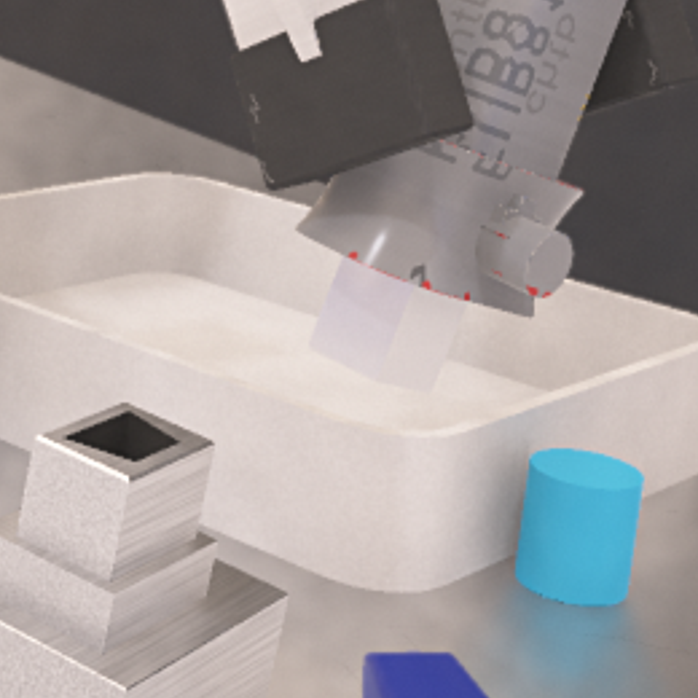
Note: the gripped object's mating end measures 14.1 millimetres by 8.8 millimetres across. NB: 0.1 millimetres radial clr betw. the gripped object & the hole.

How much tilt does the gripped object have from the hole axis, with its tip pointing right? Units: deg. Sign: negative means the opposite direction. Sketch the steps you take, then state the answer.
Tip at [374, 372]
30 mm back along its center line: [475, 118]
If it were straight, that would be at [433, 112]
The difference has a component of 45.8 px right
At about 9.46 px/mm, that's 45.8 / 9.46 = 4.8 mm
Its rear end leans asin(4.8 / 30) = 9° that way, so its tip points left
So: -9
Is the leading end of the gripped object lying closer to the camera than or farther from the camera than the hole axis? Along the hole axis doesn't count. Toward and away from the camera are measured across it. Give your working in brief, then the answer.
Tip at [374, 372], hole at [127, 437]
Gap along the axis ≈ 18.3 mm
Pushed straight in, it lands at [340, 523]
Its miss has a component of 33.8 px closer to the camera
Scale that way ≈ 3.46 px/mm
Offset = 33.8 / 3.46 = 9.8 mm
So: closer
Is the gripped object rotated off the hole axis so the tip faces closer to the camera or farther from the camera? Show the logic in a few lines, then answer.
If it were straight, the gripped object would be seen about 71° from end-on
It's seen about 82° from end-on
Its rear end leans 82 - 71 = 11° farther from the camera, so its tip points closer to the camera
So: closer
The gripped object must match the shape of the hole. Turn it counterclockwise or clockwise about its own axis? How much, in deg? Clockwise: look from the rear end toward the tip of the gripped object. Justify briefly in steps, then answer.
Across its tip, its midline runs from [348, 358] to [402, 387]
Matched to the hole, that would run from [342, 357] to [408, 388]
So it's rolled about 17° clockwise
So: counterclockwise, 17°
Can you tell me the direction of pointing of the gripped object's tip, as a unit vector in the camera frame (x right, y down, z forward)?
[-0.35, 0.93, 0.06]
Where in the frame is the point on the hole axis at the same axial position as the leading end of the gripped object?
[155, 293]
